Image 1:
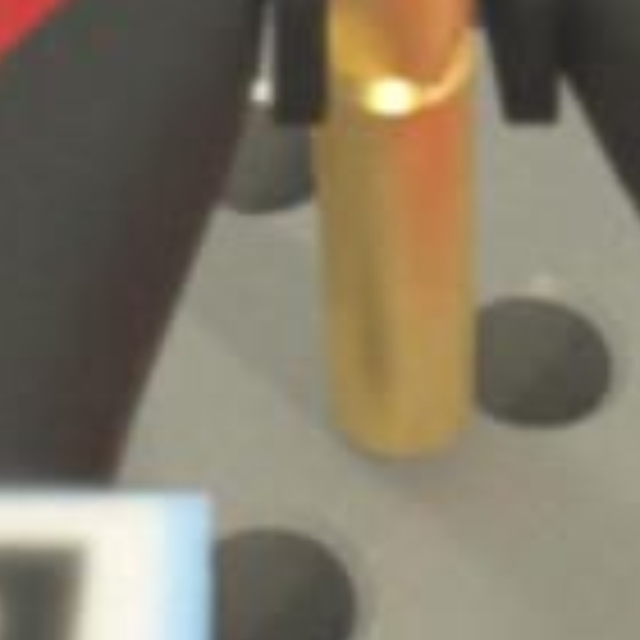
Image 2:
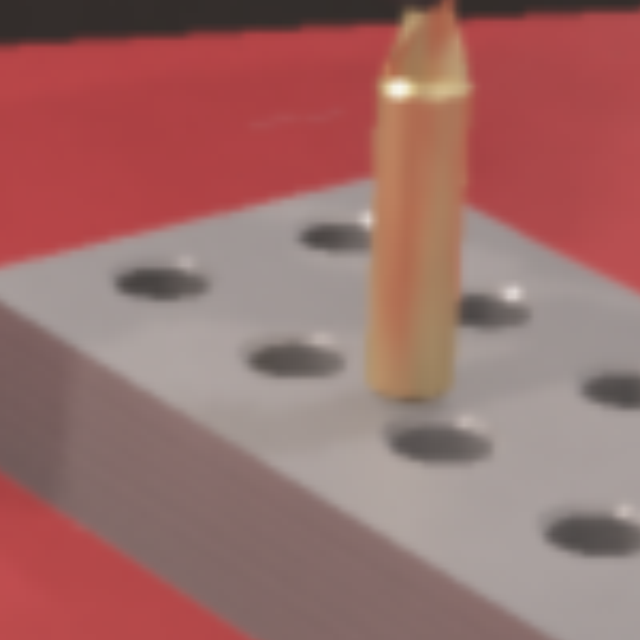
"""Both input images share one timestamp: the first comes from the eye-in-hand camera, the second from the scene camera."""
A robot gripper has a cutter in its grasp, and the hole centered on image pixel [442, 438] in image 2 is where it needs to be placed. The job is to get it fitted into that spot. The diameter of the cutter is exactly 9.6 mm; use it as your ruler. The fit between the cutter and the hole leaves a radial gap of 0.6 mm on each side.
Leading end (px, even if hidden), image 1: (402, 402)
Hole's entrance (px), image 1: (533, 351)
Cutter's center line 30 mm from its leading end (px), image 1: (392, 85)
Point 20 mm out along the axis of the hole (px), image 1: (564, 149)
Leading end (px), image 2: (408, 390)
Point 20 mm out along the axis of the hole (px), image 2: (450, 259)
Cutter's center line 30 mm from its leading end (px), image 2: (422, 115)
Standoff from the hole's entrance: 1 mm
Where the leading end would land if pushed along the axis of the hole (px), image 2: (408, 399)
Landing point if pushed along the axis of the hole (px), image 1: (401, 411)
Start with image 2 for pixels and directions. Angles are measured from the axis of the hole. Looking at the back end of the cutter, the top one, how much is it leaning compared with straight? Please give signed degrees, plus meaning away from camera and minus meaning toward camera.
+5°
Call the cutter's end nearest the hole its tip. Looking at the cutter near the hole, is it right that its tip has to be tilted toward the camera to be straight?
No
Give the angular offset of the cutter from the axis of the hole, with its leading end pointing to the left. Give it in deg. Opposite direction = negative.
0
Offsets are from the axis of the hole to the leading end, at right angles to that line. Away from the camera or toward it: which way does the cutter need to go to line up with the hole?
toward
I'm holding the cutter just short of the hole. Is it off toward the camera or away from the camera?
It's off away from the camera.
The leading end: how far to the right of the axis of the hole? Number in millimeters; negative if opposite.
-4
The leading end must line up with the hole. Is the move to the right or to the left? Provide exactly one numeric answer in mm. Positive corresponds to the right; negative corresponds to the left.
4
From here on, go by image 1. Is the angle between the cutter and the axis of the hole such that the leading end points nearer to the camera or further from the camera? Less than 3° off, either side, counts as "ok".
ok
